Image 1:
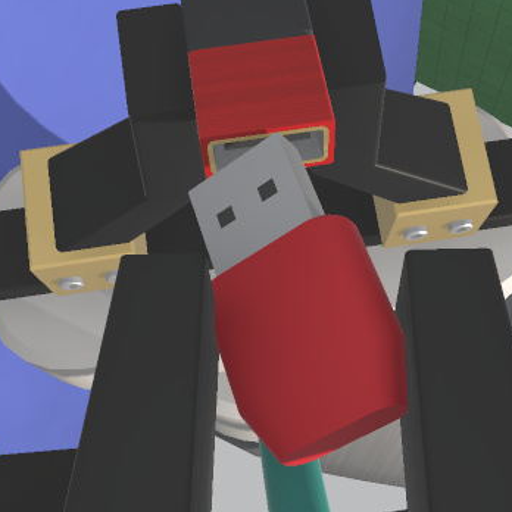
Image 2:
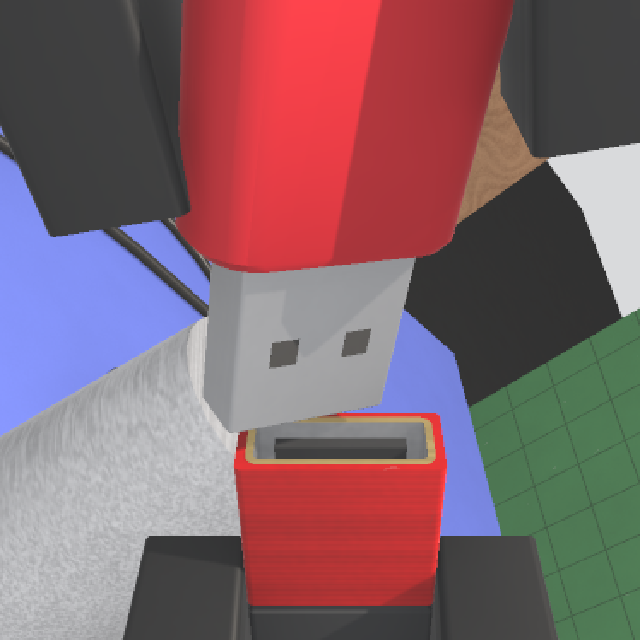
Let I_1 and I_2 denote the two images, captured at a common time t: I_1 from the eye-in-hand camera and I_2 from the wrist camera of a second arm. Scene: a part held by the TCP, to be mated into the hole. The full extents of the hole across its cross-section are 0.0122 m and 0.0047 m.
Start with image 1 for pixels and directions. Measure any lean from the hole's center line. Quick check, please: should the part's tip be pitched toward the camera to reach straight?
No

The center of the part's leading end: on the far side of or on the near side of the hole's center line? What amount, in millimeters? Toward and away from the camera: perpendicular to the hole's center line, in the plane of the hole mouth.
1.0 mm to the near side

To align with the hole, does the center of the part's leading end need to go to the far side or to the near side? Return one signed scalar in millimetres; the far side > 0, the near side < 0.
1.0

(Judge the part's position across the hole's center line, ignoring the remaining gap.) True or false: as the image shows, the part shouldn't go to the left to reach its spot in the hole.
True

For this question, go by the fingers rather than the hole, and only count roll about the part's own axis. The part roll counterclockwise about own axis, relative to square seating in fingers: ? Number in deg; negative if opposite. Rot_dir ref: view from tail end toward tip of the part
29

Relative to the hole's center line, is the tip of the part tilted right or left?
Left

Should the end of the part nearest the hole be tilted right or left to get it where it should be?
right

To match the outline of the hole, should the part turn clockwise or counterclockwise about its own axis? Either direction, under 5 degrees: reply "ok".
Clockwise

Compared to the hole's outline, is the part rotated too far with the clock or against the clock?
against

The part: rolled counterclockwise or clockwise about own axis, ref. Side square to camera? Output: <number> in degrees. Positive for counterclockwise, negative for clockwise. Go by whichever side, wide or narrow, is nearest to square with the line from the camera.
21
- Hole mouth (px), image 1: (268, 151)
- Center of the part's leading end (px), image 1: (241, 169)
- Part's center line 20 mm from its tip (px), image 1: (302, 328)
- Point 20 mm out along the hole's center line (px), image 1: (298, 307)
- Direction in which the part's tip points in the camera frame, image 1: [-0.32, -0.86, 0.41]
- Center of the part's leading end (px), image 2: (293, 402)
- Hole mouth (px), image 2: (340, 440)
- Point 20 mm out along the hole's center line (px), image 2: (340, 137)
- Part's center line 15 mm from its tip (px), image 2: (326, 185)
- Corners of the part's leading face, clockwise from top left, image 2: (200, 397), (350, 372), (381, 407), (228, 436)
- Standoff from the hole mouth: 2.6 mm
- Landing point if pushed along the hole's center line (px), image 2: (294, 434)
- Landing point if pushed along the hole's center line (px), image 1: (238, 150)

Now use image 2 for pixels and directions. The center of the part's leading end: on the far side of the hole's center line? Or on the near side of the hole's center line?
Far side

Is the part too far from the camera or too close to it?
Too far from the camera, by 0.9 mm.
